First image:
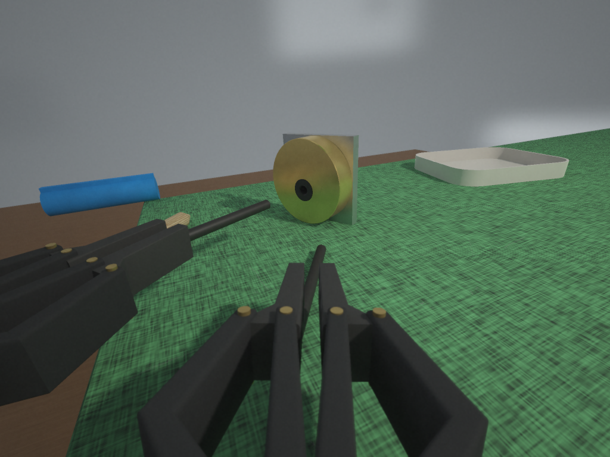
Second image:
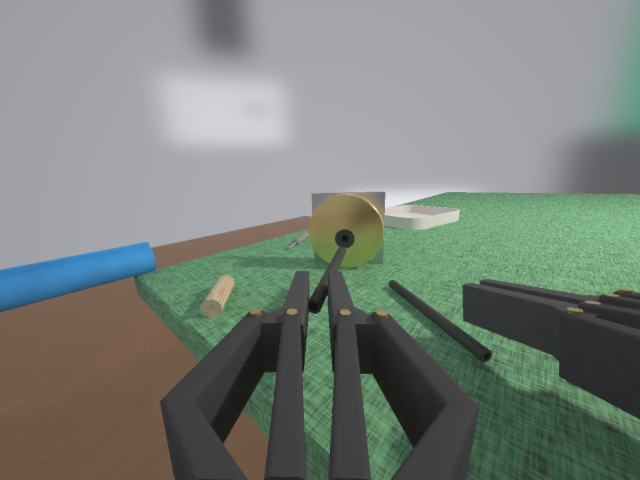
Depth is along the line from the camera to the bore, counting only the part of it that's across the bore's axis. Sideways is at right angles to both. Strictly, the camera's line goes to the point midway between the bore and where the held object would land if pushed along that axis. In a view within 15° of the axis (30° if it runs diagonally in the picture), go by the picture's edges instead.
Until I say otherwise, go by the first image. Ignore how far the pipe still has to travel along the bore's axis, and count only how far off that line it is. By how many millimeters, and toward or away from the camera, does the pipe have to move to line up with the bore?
6 mm away from the camera.
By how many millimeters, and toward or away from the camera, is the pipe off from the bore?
6 mm toward the camera.
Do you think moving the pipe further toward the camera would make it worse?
Yes
